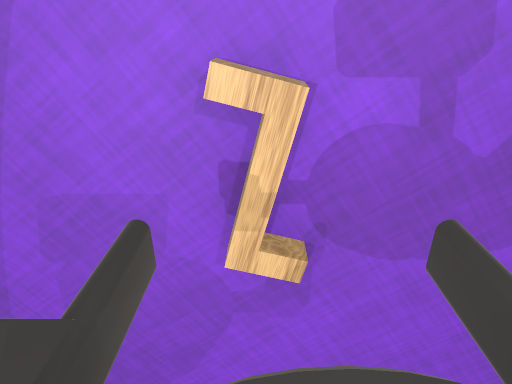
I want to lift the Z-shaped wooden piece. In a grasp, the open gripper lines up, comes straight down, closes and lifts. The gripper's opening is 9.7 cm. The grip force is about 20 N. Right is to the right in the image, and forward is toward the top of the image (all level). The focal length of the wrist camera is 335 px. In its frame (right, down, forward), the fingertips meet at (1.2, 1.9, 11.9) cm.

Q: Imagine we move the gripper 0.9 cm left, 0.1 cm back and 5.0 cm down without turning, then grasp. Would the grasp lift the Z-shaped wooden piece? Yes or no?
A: No
